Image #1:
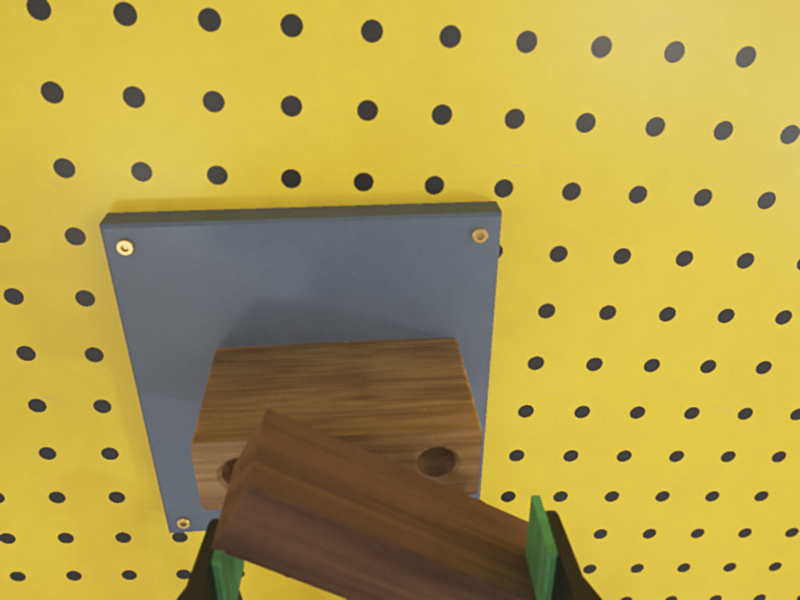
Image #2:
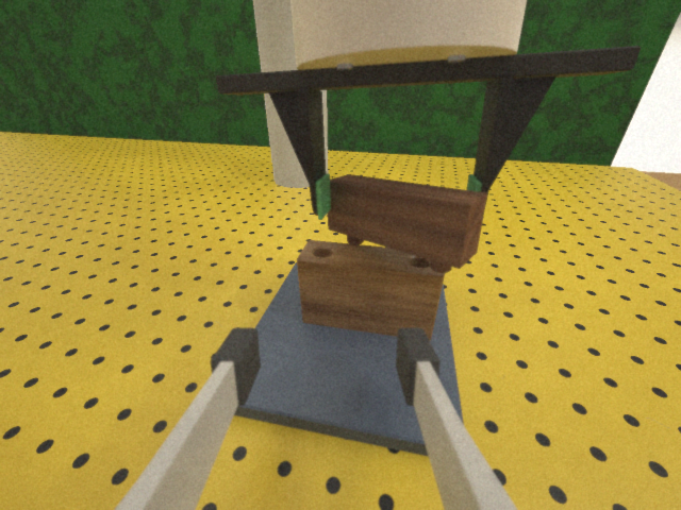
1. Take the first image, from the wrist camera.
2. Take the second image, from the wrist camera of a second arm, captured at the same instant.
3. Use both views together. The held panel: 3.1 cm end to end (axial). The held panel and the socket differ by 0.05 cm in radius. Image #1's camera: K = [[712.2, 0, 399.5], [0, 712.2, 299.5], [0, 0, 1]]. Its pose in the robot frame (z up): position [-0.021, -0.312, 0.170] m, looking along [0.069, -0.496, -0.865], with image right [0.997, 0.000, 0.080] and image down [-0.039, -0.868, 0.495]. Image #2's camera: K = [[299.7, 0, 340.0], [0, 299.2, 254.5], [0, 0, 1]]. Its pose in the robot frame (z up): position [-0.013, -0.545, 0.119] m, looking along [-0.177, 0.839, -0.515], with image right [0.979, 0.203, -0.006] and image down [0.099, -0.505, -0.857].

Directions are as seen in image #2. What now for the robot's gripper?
Swing the held panel's rear end 3° right and 4° towards the camera, pivoting on its leading end. Twist it 30° counterclockwise, as seen from its rear end. Shift the held panel 10.7 mm left. Then push it straight in.
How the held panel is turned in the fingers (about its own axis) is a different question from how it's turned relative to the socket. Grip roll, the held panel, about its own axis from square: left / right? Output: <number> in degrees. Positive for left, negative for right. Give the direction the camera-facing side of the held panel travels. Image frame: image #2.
30
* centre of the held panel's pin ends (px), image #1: (387, 473)
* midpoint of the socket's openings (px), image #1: (340, 470)
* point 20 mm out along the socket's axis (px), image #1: (340, 538)
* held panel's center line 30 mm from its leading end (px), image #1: (390, 577)
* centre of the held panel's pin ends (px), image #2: (393, 254)
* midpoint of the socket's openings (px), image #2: (369, 256)
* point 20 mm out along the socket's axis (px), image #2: (371, 216)
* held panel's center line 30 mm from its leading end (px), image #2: (396, 188)
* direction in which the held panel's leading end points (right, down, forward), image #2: [0.04, 0.90, 0.44]
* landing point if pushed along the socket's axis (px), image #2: (393, 258)
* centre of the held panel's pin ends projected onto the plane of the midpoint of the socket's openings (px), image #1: (387, 467)
